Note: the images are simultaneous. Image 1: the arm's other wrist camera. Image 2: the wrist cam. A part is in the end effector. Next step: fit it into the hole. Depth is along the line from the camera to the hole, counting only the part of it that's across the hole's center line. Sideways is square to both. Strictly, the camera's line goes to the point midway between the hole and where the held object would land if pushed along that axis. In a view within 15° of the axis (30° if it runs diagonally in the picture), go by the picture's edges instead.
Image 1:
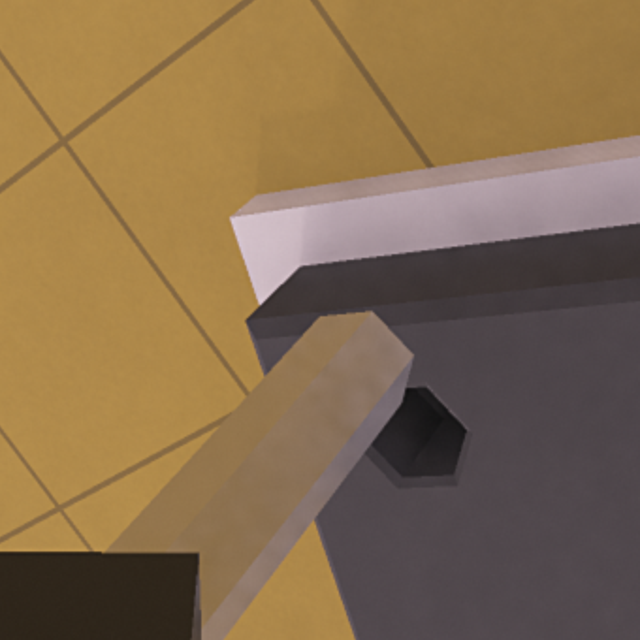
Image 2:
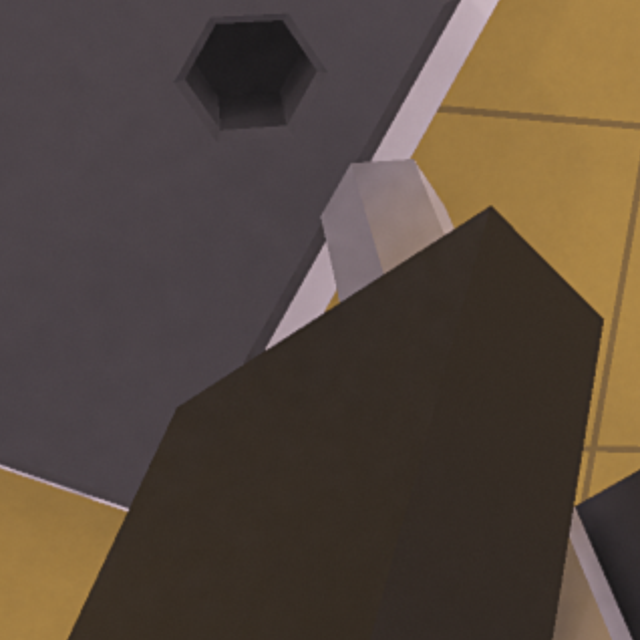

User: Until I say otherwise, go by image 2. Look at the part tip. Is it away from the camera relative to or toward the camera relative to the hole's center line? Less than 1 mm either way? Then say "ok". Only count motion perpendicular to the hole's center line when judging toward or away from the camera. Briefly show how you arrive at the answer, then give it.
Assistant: Image 2: tip at (382, 209), hole at (252, 77)
Image 1: tip at (363, 356), hole at (411, 436)
Let g be the gap along the axis, d the offset away from image 2's camera, and s the offset to the right in image 2
s ≈ 6.0 mm
In image 2 it looks 10.2 mm out along the axis: 0.26 g + 0.96 d - 0.09 s = 10.2
In image 1 it looks -2.5 mm out along the axis: 0.62 g - 0.78 d - 0.02 s = -2.5
Solving: g = 7.6 mm, d = 9.1 mm
=> Away
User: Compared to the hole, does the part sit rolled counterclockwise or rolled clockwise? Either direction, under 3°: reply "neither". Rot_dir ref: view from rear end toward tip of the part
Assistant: neither
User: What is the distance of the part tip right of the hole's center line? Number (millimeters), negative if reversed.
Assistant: 6.0
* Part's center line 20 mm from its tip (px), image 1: (230, 516)
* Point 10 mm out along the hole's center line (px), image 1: (358, 508)
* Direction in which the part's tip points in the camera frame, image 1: [0.43, -0.43, 0.79]
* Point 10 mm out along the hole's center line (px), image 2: (258, 117)
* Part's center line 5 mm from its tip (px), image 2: (390, 233)
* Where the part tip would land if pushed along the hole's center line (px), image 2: (370, 174)
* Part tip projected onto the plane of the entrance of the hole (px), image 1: (405, 307)
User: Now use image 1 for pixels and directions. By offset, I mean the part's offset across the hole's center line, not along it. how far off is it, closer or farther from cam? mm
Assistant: closer, 9.0 mm
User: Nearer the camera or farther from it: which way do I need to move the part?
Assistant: Farther from it.
